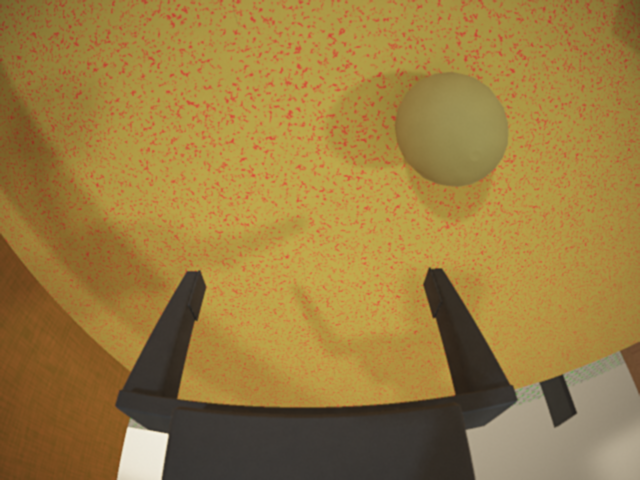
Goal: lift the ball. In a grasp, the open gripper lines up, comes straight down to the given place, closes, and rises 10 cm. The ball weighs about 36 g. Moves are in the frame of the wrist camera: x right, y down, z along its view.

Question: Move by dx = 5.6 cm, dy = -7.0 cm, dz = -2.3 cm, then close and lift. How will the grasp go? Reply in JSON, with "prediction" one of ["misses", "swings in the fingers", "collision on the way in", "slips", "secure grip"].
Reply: {"prediction": "slips"}

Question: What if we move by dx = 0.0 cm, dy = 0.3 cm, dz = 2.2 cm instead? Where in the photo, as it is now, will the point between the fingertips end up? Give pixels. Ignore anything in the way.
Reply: [315, 278]

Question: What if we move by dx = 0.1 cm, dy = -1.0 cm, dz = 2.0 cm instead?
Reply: [318, 251]

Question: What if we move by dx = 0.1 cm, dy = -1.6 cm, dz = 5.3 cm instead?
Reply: [317, 237]

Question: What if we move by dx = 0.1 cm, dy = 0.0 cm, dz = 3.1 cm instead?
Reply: [317, 271]

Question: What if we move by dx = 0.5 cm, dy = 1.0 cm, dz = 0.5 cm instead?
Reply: [327, 300]

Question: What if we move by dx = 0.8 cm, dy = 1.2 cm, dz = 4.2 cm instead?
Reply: [330, 292]

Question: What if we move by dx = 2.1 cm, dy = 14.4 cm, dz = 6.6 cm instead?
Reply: [347, 464]
